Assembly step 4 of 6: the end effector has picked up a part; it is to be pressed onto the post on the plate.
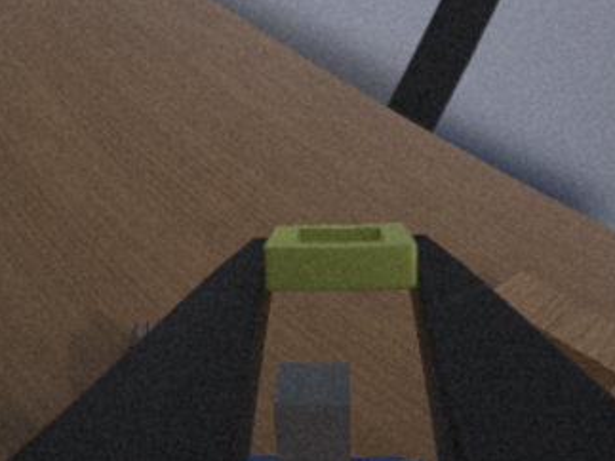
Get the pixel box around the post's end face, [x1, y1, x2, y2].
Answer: [272, 361, 350, 405]

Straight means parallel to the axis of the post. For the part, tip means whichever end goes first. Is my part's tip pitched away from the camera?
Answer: No.

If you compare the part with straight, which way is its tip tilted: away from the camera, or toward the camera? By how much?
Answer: Toward the camera, 16 degrees

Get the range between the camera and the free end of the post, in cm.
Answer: 13.5 cm

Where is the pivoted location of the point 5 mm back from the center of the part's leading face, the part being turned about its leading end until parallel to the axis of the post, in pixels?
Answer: (340, 252)

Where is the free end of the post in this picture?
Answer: (313, 383)

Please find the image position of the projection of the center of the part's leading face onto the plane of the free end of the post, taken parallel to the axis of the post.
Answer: (341, 375)

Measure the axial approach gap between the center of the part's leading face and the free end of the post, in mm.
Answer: 25 mm

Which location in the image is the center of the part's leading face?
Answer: (340, 275)

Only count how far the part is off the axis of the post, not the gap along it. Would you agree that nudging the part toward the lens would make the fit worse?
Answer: No

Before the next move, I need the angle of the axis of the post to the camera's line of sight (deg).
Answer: 51 degrees

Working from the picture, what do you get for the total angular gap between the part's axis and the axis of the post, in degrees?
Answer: 16 degrees
